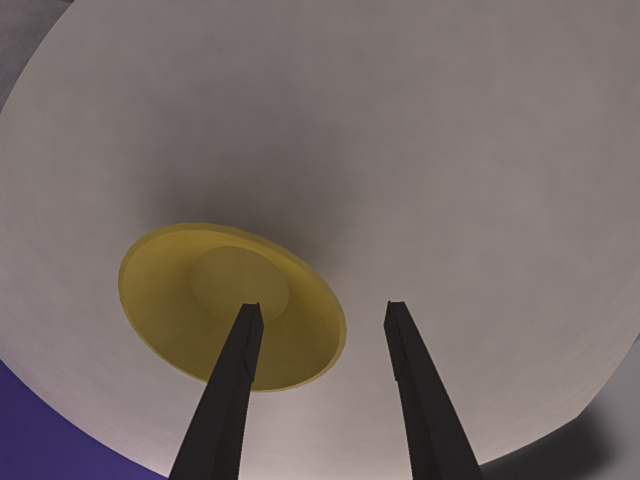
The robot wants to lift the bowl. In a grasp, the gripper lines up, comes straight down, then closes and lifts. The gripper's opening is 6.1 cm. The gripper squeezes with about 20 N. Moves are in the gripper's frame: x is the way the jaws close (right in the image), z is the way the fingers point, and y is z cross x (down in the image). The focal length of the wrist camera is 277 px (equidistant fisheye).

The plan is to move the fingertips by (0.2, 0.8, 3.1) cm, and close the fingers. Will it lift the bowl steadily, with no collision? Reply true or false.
false

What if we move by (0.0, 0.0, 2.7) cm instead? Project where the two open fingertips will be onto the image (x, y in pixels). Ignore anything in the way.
(269, 282) and (377, 280)

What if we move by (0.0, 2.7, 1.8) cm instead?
(273, 325) and (374, 324)

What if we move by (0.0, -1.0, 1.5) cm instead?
(263, 281) and (382, 279)

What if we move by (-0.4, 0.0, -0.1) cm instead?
(254, 315) and (378, 314)

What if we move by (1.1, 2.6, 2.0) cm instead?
(291, 321) and (391, 319)

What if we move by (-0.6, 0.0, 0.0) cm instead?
(249, 314) and (373, 314)

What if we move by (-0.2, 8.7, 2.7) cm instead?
(282, 367) and (360, 366)

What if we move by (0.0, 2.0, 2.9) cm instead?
(274, 303) and (372, 302)
